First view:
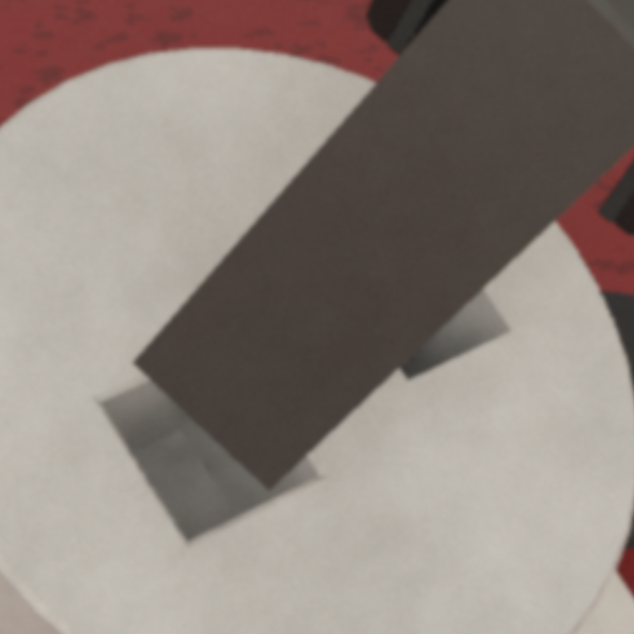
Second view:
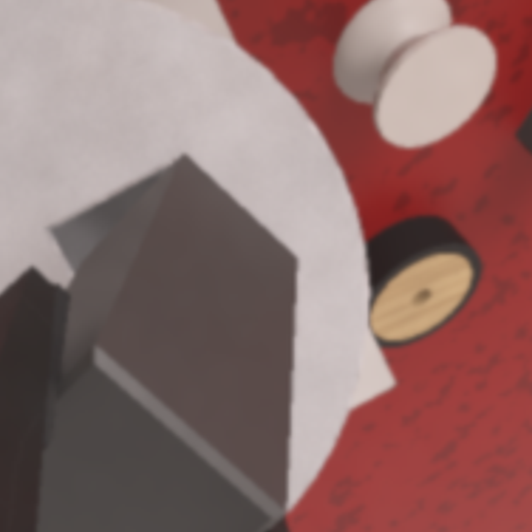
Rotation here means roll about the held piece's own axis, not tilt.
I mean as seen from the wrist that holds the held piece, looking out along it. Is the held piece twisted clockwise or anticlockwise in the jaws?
Anticlockwise
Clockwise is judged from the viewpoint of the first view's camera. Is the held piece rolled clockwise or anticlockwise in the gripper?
Anticlockwise
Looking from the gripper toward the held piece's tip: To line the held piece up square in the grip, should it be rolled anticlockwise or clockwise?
Clockwise
